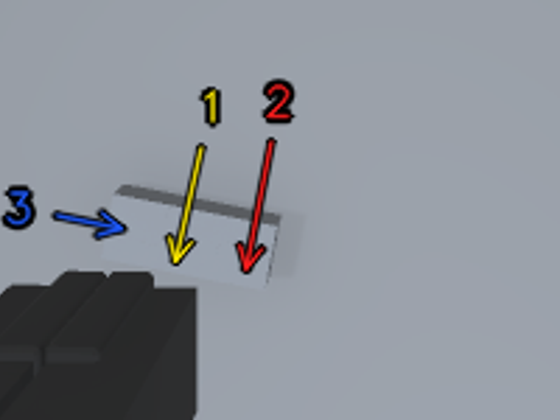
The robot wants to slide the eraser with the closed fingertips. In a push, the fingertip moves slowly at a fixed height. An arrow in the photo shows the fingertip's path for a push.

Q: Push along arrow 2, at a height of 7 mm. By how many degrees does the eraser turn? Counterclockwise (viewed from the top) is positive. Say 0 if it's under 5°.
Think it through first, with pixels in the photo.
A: The push goes from [271, 141] to [246, 268].
In the photo, it goes mostly down.
The center of mass is at [193, 236].
The push's line passes right of the center of mass.
Pushing down, right of the center of mass, turns it clockwise.
Answer: -48
